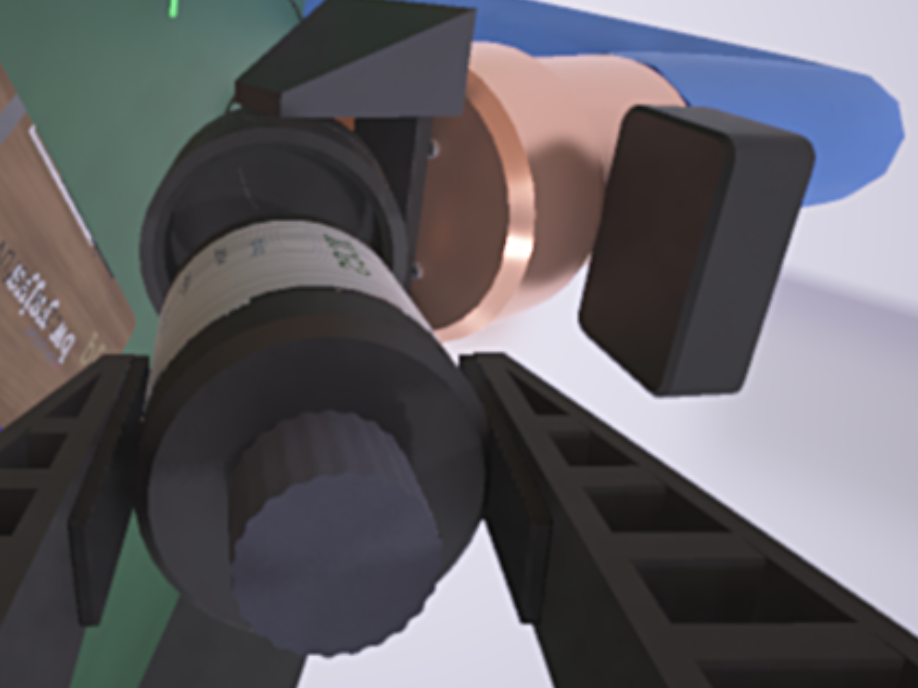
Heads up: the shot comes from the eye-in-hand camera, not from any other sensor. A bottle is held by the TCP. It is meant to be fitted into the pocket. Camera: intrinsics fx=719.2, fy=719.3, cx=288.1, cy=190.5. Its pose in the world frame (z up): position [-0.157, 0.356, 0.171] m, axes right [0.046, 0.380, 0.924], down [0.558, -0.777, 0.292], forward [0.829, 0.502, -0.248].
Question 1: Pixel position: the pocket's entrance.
(273, 259)
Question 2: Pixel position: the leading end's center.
(280, 325)
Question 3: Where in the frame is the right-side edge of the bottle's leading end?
(386, 324)
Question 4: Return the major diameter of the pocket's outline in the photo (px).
222 px
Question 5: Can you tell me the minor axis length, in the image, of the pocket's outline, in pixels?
205 px
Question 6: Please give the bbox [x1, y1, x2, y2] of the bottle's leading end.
[171, 221, 386, 423]
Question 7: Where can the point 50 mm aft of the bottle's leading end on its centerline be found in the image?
(320, 495)
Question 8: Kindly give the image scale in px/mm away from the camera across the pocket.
4.4
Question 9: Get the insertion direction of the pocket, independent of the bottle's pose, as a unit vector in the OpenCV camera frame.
[0.00, -0.30, 0.95]
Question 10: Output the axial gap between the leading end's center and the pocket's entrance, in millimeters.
20 mm
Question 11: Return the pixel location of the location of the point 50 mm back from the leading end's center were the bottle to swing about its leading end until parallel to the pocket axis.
(275, 523)
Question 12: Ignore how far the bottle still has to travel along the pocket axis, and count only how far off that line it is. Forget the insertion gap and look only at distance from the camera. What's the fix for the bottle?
Move it toward the camera.
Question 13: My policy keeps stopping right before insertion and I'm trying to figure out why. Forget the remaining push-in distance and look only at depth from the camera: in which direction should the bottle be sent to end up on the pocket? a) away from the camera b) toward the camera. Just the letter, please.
b
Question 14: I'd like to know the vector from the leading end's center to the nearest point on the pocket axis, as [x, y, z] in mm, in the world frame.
[-3.9, 2.3, -2.6]
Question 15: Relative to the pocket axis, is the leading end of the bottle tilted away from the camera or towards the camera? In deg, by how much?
Away, 5 deg
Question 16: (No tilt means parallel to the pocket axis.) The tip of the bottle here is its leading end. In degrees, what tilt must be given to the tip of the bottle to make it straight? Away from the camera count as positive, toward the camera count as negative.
-5°
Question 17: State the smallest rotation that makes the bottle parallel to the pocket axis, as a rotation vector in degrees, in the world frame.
[5, -2, 5]
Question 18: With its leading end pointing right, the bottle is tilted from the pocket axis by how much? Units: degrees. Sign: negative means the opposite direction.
-6
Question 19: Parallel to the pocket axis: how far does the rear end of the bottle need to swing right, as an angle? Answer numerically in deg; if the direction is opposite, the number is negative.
-6
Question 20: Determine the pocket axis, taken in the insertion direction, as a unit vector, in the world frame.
[0.63, 0.71, -0.32]
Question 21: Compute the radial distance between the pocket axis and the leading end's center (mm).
5 mm
